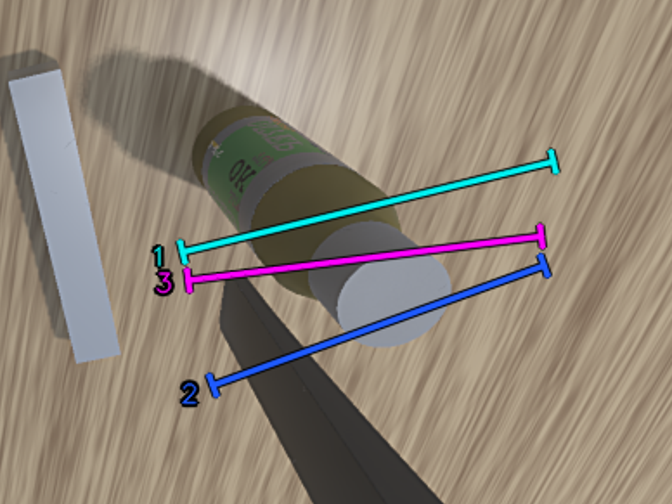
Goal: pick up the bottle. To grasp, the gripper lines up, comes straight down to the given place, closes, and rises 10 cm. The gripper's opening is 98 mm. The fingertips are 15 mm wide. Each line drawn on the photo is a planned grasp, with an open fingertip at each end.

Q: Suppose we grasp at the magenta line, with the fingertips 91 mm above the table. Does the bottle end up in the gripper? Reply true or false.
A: true
